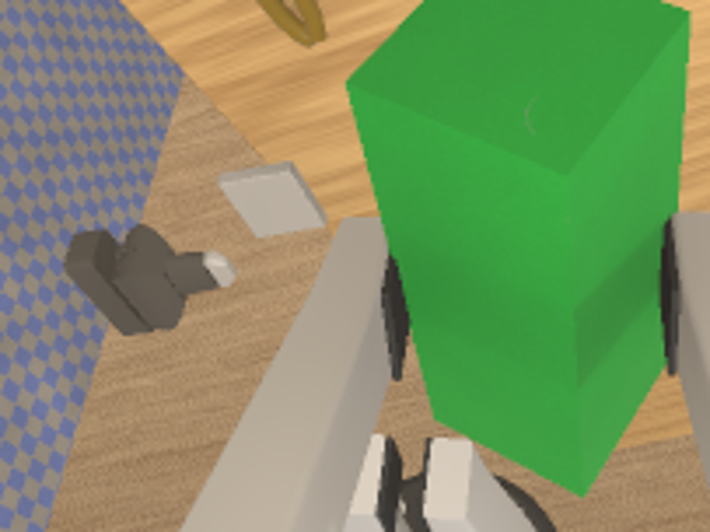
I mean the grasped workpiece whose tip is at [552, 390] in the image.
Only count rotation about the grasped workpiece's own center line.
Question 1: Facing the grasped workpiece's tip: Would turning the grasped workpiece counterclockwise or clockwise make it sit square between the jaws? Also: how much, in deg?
clockwise, 31°
